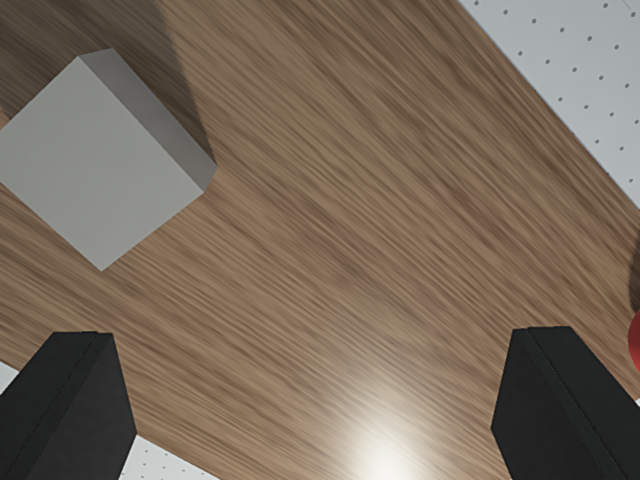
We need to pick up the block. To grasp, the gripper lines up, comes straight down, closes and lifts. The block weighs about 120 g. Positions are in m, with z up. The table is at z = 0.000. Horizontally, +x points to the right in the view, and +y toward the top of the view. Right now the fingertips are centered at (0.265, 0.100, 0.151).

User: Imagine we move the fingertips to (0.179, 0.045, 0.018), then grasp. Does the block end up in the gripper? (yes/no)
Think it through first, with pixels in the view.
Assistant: Open fingertips: (63, 272) and (203, 271)
Their height above the table: 0.018 m
Way in: clear.
The fingers overlap it by 0.015 m from their tips.
They only catch its edge, so the first finger pushes it aside.
Answer: no
